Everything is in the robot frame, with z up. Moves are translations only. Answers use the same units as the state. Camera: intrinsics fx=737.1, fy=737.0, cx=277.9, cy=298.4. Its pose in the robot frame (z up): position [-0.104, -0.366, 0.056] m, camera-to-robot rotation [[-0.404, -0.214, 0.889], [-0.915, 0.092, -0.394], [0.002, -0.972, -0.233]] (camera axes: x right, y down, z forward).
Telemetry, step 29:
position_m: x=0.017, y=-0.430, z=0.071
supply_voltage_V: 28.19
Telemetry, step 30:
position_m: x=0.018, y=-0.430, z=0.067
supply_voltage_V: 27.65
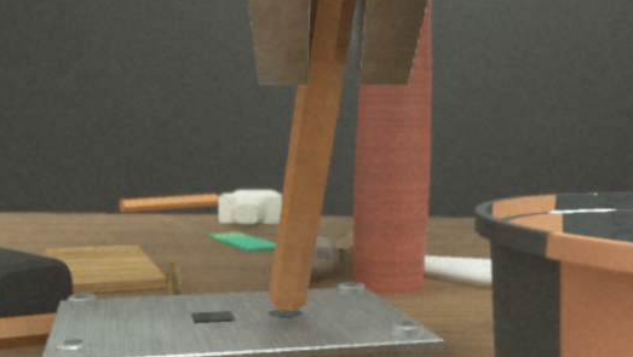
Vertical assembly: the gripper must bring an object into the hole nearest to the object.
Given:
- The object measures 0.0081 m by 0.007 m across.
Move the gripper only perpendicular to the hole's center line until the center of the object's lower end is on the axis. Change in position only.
x=0.001, y=0.000, z=0.000
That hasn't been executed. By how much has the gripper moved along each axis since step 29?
x=0.001, y=0.000, z=-0.004
